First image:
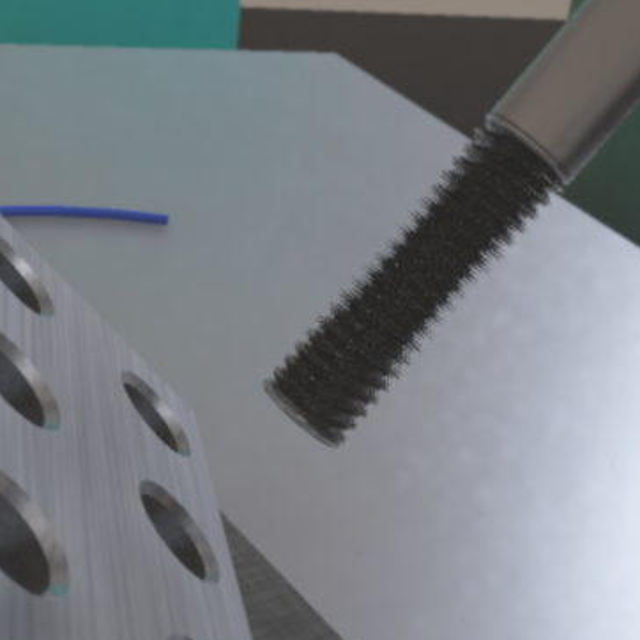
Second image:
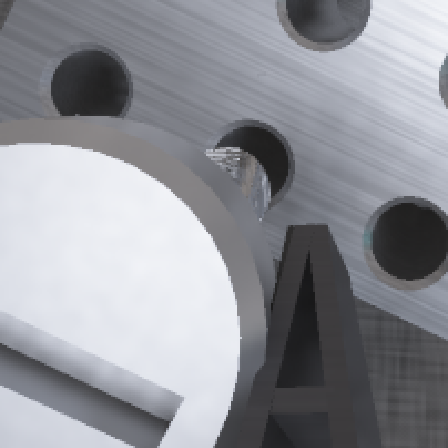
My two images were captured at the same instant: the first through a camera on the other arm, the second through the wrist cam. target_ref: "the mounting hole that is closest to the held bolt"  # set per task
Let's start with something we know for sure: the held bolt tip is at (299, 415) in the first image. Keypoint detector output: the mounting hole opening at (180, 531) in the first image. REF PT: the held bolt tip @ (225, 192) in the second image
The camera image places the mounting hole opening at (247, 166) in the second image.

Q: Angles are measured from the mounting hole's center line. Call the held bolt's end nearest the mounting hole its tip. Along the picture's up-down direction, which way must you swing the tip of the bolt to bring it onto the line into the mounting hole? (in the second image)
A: Upward
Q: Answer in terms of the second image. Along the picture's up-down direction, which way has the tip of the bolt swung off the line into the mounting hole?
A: Downward
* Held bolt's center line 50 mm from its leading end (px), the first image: (474, 212)
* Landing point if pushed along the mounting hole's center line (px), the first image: (170, 514)
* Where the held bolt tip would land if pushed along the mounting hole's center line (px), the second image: (263, 164)
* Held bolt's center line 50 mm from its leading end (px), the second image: (185, 224)
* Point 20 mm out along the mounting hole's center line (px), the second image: (223, 183)
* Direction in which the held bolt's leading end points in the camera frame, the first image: [-0.64, 0.76, 0.13]
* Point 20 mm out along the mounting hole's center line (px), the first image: (261, 469)
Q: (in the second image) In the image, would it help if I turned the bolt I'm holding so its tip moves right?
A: Yes
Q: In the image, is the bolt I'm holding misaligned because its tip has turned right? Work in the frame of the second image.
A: No
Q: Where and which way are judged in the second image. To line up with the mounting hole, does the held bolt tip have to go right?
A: No
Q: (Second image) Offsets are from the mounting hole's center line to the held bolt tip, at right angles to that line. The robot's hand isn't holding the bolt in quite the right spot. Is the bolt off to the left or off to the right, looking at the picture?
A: It's off to the right.
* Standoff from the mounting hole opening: 31.7 mm
